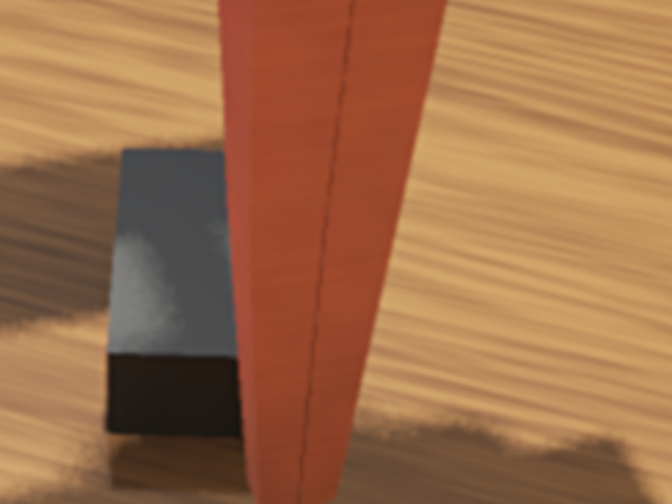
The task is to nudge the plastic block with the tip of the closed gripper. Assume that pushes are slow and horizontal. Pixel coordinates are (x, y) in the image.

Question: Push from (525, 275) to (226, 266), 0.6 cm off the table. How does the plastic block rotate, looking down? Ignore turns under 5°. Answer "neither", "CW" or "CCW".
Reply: CCW
